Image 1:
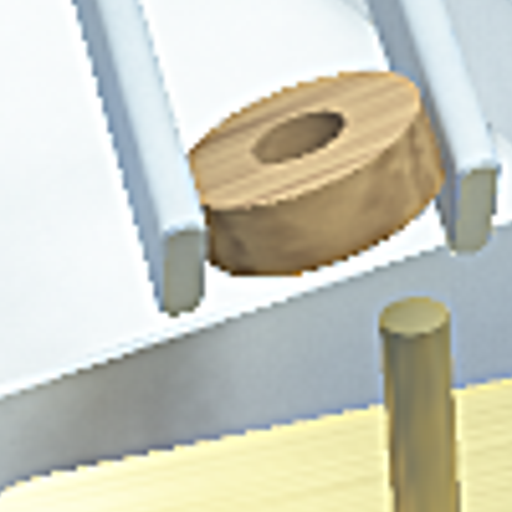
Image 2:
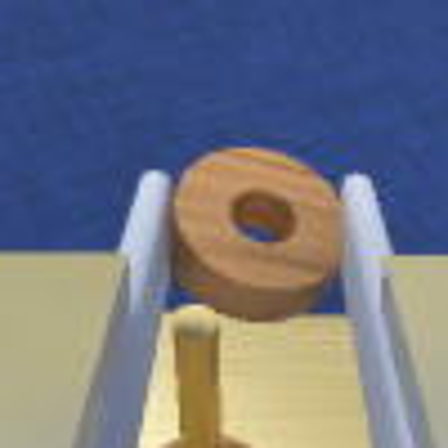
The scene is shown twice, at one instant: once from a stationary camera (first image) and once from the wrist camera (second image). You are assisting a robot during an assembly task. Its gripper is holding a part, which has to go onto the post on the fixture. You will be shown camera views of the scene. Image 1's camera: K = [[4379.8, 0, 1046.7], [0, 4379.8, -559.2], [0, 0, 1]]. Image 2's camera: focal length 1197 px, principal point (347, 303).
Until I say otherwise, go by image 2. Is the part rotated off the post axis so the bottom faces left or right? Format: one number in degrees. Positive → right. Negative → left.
-13
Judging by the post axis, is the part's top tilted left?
no
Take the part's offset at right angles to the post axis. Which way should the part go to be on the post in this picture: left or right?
left
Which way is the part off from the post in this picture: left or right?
right
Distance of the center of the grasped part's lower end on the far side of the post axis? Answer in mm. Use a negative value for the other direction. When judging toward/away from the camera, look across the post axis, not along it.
0
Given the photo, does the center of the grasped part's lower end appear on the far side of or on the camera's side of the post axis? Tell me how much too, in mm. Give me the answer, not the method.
0 mm
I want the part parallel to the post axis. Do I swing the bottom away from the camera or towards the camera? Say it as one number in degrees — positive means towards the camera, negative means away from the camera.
7
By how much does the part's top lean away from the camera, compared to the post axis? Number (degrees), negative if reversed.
-7
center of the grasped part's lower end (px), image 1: (326, 210)
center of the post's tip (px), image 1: (414, 315)
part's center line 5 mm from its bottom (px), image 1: (310, 168)
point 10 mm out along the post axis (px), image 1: (408, 231)
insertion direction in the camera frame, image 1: [0.00, 0.93, 0.36]
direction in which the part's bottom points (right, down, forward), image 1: [0.27, 0.91, 0.33]
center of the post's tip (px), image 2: (195, 320)
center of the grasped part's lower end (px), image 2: (249, 252)
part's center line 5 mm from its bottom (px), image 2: (257, 231)
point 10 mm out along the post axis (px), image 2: (192, 276)
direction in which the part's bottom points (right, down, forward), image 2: [-0.30, 0.56, 0.77]
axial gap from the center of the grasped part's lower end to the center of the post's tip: 15 mm
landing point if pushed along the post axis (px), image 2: (249, 318)
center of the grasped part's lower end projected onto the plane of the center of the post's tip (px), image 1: (335, 335)
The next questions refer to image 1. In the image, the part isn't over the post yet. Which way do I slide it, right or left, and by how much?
Right, 8 mm
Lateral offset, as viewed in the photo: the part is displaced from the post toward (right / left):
Left
